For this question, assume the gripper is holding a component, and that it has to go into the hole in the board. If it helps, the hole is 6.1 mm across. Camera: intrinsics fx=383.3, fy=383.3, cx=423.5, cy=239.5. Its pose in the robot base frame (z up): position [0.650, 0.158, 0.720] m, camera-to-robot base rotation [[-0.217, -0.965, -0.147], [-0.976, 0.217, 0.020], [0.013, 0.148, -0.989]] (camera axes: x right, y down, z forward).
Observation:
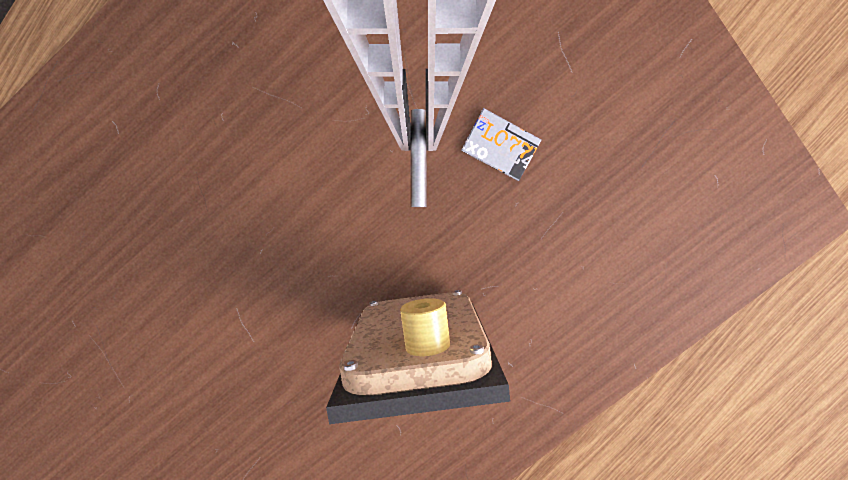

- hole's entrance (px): (422,305)
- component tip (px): (418,206)
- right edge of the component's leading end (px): (426,206)
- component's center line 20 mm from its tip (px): (418,151)
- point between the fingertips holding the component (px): (418,142)
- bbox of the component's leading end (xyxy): [410, 206, 426, 207]
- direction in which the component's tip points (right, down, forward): [0.00, 1.00, 0.06]
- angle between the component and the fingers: 72°
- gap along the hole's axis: 35.9 mm
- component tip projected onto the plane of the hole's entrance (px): (430,301)
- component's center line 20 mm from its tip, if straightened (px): (411,151)
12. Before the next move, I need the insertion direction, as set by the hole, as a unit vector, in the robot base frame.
[-1.00, 0.09, 0.00]
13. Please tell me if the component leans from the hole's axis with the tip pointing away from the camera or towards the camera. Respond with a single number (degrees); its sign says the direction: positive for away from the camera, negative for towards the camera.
-5
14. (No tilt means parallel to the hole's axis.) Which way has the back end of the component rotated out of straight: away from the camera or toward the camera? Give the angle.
Away from the camera, 5°
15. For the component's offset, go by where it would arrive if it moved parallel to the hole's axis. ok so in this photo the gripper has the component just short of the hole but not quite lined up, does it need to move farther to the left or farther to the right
farther to the left
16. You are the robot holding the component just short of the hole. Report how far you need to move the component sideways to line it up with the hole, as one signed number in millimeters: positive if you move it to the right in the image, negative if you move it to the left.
-3.3 mm
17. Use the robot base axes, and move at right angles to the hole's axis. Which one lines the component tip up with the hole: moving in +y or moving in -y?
+y
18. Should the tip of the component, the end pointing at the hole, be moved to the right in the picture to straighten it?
Yes
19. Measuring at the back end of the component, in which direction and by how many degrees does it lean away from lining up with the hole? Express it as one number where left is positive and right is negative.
-8°
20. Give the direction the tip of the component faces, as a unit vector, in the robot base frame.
[-0.97, 0.22, 0.09]
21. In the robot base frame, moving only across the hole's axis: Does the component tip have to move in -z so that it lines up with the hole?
no
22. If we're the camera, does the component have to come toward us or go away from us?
toward us
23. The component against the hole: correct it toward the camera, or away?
toward the camera
